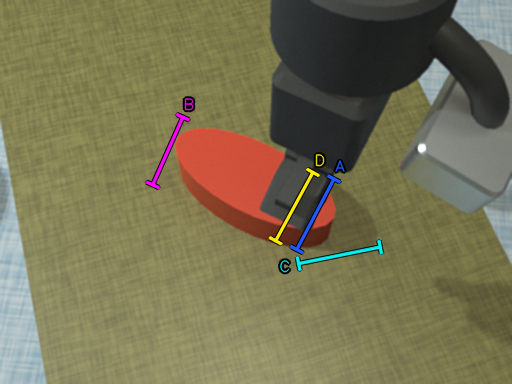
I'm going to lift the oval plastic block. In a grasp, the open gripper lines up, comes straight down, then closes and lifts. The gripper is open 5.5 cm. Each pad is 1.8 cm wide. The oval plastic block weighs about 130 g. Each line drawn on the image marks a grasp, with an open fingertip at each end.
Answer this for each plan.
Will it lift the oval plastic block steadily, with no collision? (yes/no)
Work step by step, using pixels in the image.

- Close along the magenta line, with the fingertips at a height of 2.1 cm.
Open fingertips: (152, 184) and (182, 117)
Way in: clear.
The fingers overlap it by 1.2 cm from their tips.
They only catch its edge, so the first finger pushes it aside.
Answer: no
